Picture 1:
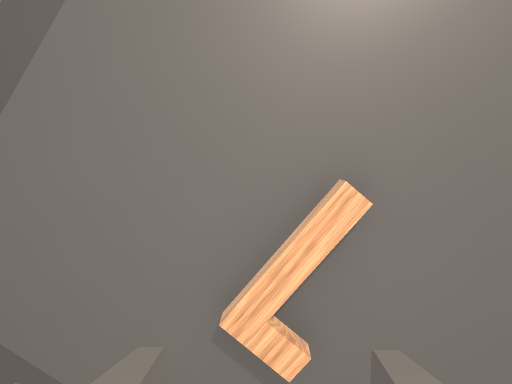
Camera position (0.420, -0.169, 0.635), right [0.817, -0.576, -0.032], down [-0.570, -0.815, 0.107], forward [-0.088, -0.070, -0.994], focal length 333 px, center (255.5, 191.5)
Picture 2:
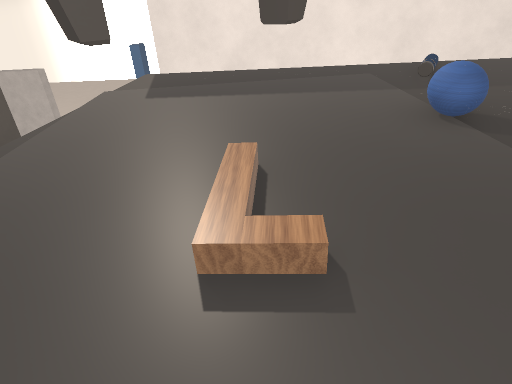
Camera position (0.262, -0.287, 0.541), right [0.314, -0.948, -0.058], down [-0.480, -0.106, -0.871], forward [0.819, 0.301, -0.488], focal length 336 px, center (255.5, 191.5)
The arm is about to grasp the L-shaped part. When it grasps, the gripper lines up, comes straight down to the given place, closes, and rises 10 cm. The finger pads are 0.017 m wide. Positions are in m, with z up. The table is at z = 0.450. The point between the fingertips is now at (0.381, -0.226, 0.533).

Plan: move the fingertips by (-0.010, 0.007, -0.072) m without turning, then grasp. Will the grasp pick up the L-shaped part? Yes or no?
No
